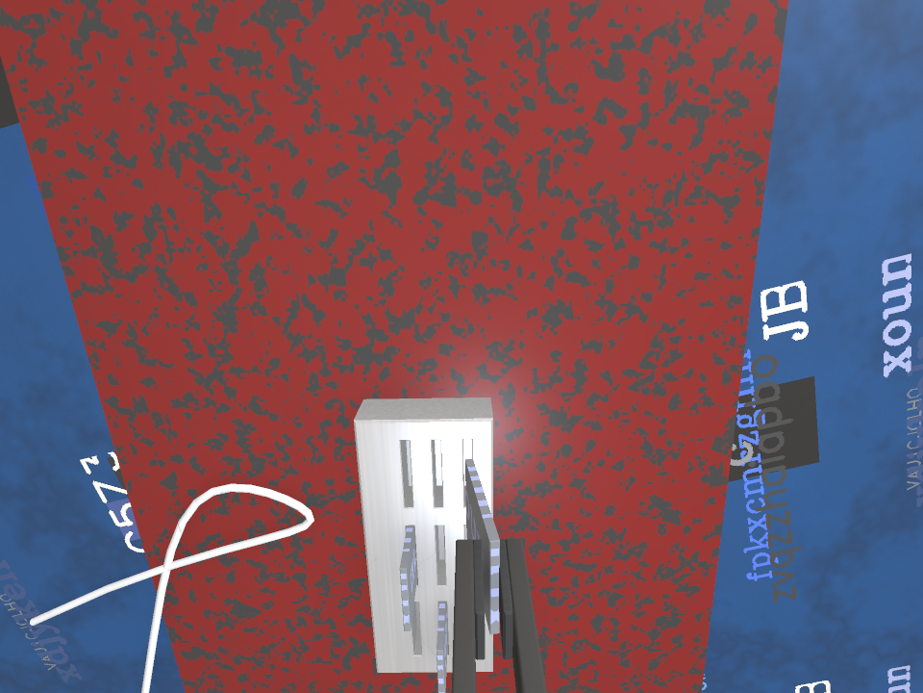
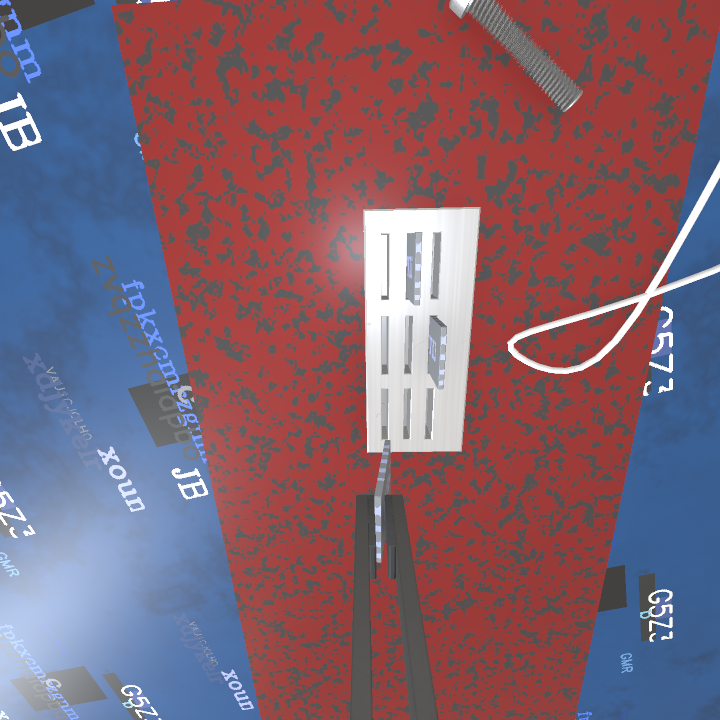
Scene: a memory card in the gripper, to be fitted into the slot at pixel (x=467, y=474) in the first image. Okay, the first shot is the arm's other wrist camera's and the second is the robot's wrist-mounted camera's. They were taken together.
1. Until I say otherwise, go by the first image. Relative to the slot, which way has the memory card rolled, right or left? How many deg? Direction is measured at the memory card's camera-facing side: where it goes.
0°

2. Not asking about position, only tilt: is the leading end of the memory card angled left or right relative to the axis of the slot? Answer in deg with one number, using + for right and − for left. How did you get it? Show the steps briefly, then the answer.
Leading end at (469, 498)
30 mm back along its center line: (492, 582)
If it were straight, that would be at (470, 583)
The difference has a component of 22.3 px right
At about 4.77 px/mm, that's 22.3 / 4.77 = 4.7 mm
Its back end leans asin(4.7 / 30) = 9° that way, so its leading end points left
So: -9

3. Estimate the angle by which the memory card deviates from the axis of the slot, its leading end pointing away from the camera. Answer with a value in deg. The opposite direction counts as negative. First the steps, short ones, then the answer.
Leading end at (469, 498)
30 mm back along its center line: (492, 582)
If it were straight, that would be at (470, 583)
The difference has a component of 0.6 px away from the camera
At about 3.87 px/mm, that's 0.6 / 3.87 = 0.2 mm
Its back end leans asin(0.2 / 30) = 0° that way
So: 0

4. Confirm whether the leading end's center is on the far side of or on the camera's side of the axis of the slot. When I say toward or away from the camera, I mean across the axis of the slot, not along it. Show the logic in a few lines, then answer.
The first image: leading end at (469, 498), slot at (467, 474)
The second image: leading end at (387, 467), slot at (385, 415)
Let g be the gap along the axis, d the offset away from the first image's camera, and s the offset to the right in the first image
s ≈ 0.5 mm
In the first image it looks 6.2 mm out along the axis: 0.53 g + 0.85 d = 6.2
In the second image it looks 19.7 mm out along the axis: 0.45 g - 0.89 d - 0.11 s = 19.7
Solving: g = 26.1 mm, d = -9.0 mm
So: camera's side

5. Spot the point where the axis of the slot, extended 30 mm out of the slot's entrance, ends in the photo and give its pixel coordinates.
(468, 536)

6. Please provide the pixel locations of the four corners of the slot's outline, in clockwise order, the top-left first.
(462, 440), (471, 439), (472, 507), (464, 507)

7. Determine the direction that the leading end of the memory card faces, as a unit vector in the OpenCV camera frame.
[-0.15, -0.30, 0.94]

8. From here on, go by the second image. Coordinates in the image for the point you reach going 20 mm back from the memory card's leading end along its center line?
(382, 503)

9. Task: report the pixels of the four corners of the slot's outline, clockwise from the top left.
(381, 389), (388, 389), (388, 439), (381, 439)

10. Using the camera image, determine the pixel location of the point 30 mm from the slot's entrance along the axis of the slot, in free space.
(389, 452)

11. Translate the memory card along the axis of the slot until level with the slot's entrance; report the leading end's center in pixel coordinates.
(383, 433)

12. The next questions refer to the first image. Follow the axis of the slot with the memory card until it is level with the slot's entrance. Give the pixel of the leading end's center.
(469, 449)
